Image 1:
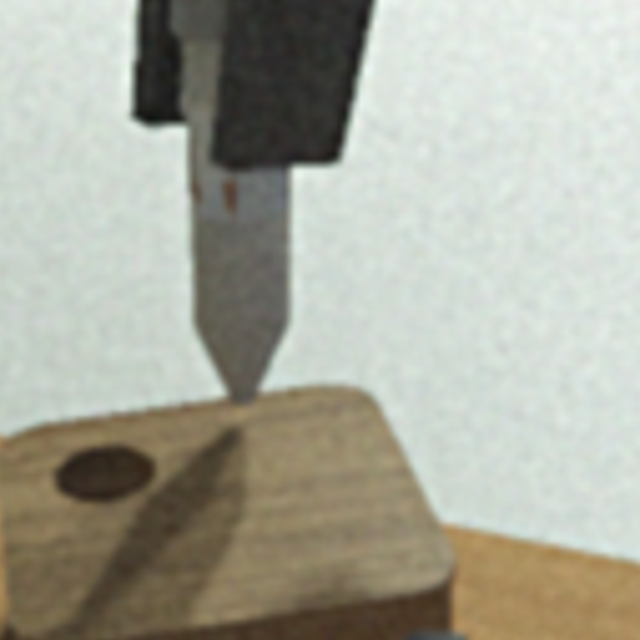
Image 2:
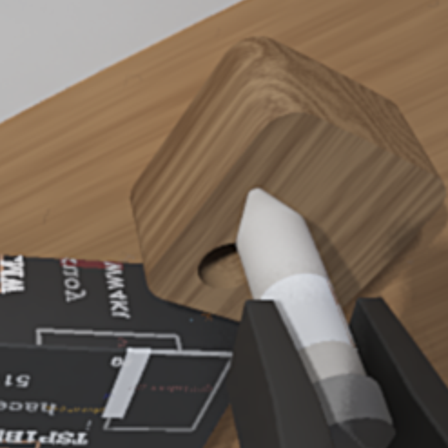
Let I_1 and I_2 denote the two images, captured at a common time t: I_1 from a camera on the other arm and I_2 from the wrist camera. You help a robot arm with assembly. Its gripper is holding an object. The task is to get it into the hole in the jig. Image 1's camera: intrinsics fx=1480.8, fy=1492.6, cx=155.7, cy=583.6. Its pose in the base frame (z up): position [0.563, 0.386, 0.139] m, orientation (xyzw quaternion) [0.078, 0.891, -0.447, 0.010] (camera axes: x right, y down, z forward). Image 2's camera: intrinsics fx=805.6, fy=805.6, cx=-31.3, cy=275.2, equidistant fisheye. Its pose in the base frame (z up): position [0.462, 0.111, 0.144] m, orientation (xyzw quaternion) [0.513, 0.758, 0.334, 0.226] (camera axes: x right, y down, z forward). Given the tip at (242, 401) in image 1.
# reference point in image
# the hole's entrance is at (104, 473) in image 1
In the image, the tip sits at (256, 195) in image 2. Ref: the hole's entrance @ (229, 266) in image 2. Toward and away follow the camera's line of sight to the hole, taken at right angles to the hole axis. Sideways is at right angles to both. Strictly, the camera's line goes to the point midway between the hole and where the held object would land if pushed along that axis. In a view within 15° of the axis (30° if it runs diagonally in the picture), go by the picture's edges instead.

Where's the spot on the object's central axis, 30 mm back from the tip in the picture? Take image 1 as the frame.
(240, 198)
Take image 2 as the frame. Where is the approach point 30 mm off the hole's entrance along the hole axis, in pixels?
(260, 377)
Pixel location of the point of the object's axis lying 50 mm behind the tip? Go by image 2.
(327, 397)
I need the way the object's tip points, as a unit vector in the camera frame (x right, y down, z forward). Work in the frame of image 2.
[0.02, -0.69, 0.72]
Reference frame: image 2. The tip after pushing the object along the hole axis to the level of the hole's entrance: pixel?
(252, 186)
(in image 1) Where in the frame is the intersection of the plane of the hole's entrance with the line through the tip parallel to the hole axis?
(243, 418)
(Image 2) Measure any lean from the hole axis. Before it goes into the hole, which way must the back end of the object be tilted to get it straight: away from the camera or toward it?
The back end must be tilted 4° away from the camera.
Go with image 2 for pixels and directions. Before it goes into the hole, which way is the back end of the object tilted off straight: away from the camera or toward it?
The back end is tilted 4° toward the camera.
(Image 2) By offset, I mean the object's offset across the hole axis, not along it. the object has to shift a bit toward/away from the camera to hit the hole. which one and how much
away, 21.1 mm
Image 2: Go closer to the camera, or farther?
Farther.
